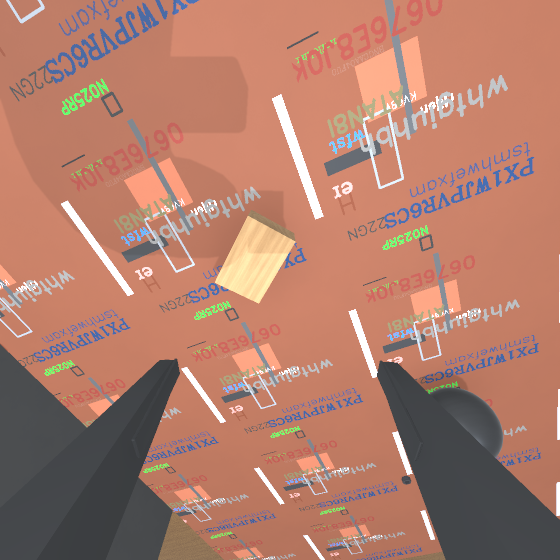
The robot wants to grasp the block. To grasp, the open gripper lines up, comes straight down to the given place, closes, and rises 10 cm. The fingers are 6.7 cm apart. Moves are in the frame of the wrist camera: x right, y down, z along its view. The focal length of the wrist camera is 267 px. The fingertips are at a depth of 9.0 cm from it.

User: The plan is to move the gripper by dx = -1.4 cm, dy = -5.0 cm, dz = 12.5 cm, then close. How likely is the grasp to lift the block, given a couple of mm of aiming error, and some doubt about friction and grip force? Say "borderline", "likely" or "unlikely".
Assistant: likely

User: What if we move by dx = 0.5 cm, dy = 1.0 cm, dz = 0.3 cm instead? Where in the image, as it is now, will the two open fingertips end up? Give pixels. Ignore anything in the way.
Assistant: (194, 391) and (388, 393)

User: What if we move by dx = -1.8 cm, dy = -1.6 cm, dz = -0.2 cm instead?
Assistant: (121, 320) and (325, 322)
